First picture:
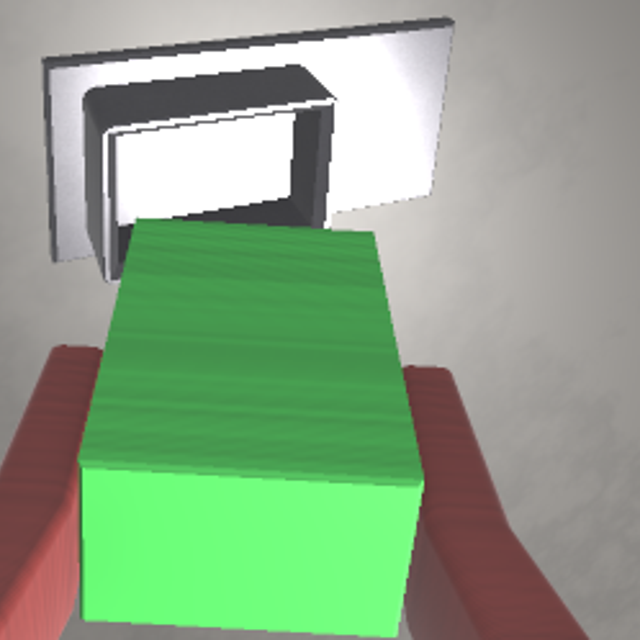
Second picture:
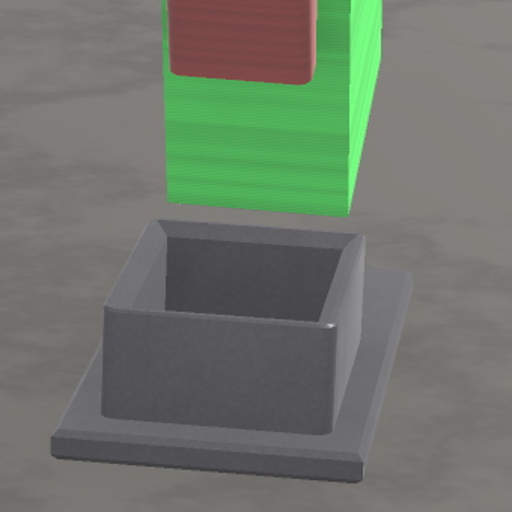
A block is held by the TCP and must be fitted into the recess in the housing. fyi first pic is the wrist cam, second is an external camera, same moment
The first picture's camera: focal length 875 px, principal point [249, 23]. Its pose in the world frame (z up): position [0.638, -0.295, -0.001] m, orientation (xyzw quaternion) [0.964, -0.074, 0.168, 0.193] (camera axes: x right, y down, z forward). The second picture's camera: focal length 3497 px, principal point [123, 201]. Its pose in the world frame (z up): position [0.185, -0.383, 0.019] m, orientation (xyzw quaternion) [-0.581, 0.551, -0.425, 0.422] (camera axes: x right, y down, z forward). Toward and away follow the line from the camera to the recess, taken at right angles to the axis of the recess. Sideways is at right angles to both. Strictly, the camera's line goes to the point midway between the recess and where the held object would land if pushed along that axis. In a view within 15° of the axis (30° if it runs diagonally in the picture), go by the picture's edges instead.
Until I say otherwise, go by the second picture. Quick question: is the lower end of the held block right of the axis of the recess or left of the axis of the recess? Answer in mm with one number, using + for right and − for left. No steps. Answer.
4.7
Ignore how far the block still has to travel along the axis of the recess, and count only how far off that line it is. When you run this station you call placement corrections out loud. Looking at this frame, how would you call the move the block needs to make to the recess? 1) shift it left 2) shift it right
1
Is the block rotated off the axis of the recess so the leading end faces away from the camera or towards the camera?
Away
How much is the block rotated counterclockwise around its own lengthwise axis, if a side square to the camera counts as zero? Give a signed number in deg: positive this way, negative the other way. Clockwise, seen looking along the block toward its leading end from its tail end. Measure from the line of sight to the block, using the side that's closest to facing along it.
-8.3
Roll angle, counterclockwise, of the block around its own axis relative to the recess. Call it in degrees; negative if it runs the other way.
-1.0
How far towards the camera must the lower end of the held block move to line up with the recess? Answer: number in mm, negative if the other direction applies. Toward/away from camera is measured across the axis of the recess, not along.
-3.4
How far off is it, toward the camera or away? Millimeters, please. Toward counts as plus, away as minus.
+3.4 mm
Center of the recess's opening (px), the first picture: [224, 190]
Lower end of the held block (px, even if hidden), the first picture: [250, 287]
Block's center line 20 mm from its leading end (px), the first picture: [248, 375]
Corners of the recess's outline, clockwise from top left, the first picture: [118, 141], [325, 113], [316, 233], [120, 270]
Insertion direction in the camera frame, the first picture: [-0.35, -0.35, 0.87]
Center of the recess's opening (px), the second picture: [238, 268]
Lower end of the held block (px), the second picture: [276, 131]
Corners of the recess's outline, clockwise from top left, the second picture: [167, 224], [343, 236], [315, 317], [126, 303]
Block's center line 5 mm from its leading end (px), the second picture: [276, 103]
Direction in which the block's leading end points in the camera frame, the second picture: [0.03, 0.79, 0.61]
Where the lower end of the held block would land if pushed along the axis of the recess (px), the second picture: [270, 277]
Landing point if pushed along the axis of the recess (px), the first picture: [209, 216]
